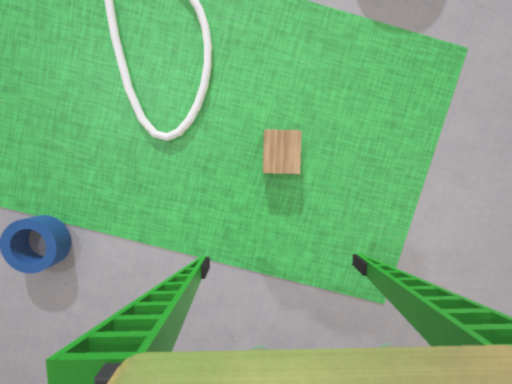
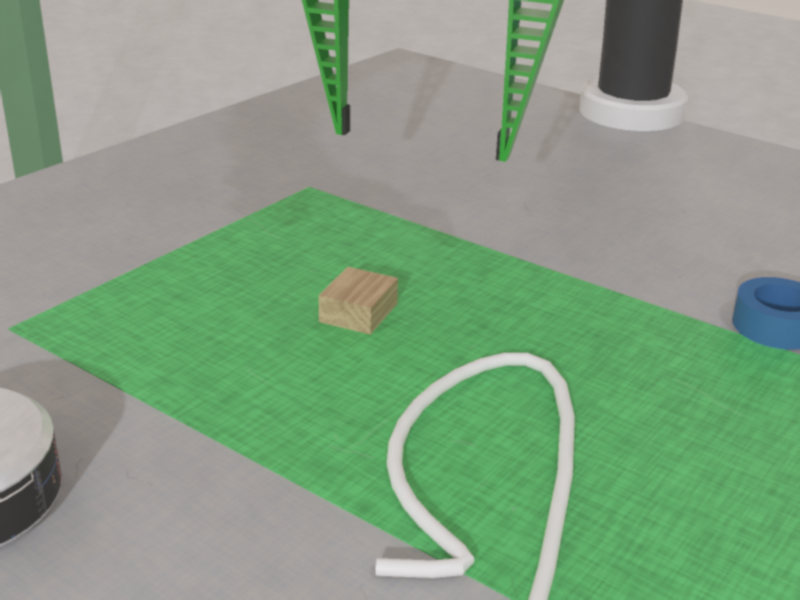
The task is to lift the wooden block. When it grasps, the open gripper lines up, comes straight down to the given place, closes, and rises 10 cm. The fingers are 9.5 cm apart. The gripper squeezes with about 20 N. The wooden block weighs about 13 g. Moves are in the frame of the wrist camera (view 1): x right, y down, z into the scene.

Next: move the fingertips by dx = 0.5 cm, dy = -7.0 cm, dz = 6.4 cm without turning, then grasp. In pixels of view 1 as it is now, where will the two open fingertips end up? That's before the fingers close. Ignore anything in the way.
[227, 167] and [331, 165]

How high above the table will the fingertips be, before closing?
0.7 cm

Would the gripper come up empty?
No

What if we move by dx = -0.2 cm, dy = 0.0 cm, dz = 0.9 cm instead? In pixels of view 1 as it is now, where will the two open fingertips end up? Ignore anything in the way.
[209, 258] and [344, 256]

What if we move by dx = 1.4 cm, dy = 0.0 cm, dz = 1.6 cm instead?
[233, 256] and [363, 254]

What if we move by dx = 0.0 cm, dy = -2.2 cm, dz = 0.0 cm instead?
[209, 228] and [352, 226]

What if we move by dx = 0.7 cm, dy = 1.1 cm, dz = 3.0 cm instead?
[225, 265] and [346, 263]

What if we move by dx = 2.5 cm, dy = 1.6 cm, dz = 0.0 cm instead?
[246, 286] and [388, 283]

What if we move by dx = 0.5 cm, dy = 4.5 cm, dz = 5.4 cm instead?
[226, 295] and [334, 293]

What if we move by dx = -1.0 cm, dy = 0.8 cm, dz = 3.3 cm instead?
[205, 260] and [324, 258]

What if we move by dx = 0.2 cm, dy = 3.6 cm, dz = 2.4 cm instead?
[218, 300] and [343, 297]
